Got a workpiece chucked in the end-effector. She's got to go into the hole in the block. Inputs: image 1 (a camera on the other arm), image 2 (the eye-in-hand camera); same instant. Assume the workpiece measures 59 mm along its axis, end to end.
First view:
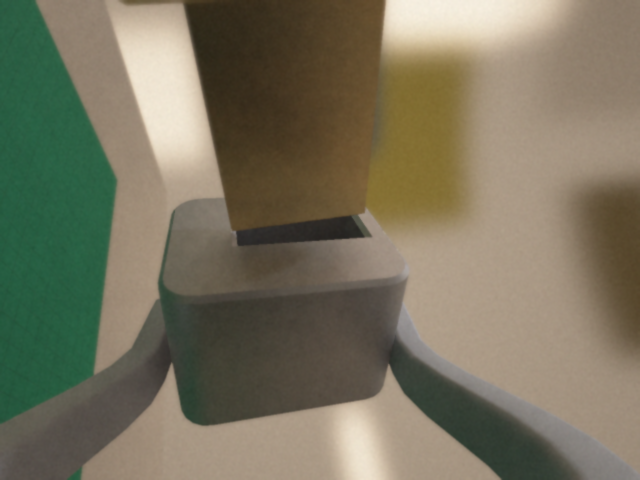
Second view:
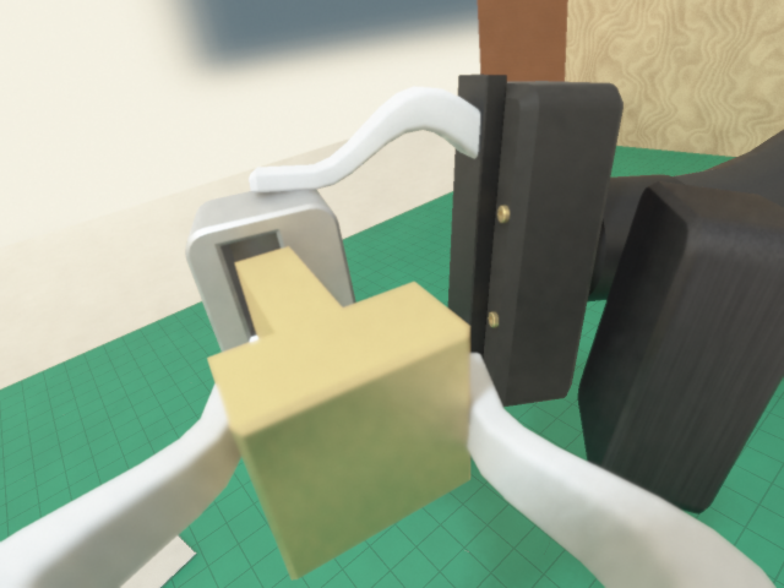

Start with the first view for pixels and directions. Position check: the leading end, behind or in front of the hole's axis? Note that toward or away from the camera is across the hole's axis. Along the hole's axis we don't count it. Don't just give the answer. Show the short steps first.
The first view: leading end at [295, 206], hole at [298, 222]
The second view: leading end at [273, 298], hole at [263, 288]
Let g be the gap along the axis, d the offset away from the first view's camera, and s the offset to the right in the first view
s ≈ -0.8 mm
In the first view it looks 3.4 mm out along the axis: 0.88 g + 0.48 d = 3.4
In the second view it looks 2.1 mm across the axis (right is positive): -1.0 d + 0.04 s = 2.1
Solving: g = 5.0 mm, d = -2.1 mm
Final answer: In front
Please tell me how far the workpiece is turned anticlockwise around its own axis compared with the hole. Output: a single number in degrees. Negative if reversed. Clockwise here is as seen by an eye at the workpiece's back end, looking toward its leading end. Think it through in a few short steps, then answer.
Across its leading end, its midline runs from [237, 213] to [350, 199]
Matched to the hole, that would run from [237, 214] to [349, 198]
So it's rolled about 1° clockwise
Final answer: -1
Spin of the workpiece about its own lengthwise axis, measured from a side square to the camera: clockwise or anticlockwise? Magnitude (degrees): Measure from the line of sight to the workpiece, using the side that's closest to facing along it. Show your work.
Across its leading end, its midline runs from [237, 213] to [350, 199]
Square to the camera, that would run from [237, 209] to [351, 203]
So it's rolled about 7° anticlockwise
Final answer: Anticlockwise, 7°
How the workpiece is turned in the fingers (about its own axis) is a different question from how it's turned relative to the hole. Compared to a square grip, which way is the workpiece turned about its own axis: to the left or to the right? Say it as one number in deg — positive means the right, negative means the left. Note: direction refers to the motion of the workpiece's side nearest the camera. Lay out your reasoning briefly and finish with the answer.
Across its leading end, its midline runs from [237, 213] to [350, 199]
Square in the fingers, that would run from [237, 208] to [351, 203]
So it's rolled about 8° to the right
Final answer: +8
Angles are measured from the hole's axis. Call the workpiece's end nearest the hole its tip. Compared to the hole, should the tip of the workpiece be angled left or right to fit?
Left.
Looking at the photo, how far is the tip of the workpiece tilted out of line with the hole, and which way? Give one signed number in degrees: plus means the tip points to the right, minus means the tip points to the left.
4°
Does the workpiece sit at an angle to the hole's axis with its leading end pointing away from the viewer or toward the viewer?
Away
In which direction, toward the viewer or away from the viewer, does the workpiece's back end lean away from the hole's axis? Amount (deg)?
Toward, 12°
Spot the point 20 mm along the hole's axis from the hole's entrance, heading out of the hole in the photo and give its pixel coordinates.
[302, 130]
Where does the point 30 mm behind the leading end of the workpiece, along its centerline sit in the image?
[285, 50]
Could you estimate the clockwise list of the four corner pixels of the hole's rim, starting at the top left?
[234, 211], [347, 206], [366, 235], [237, 243]
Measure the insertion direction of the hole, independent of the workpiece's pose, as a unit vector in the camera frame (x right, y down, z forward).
[-0.06, 0.86, 0.51]
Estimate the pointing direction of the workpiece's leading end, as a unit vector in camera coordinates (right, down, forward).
[0.00, 0.73, 0.68]
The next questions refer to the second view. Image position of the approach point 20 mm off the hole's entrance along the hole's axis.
[267, 322]
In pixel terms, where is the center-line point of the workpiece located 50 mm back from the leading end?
[356, 427]
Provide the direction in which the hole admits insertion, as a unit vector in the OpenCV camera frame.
[-0.29, -0.39, 0.87]
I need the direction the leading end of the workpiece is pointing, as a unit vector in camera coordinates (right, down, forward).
[-0.48, -0.43, 0.76]
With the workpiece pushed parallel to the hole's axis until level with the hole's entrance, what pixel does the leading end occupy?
[272, 290]
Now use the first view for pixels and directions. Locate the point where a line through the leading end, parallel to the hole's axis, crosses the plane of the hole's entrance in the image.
[294, 227]
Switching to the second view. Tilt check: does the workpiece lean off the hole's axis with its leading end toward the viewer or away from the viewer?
Toward
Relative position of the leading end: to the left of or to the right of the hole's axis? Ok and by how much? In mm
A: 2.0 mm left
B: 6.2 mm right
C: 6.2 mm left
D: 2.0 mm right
D
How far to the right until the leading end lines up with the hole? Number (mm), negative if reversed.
-2.0
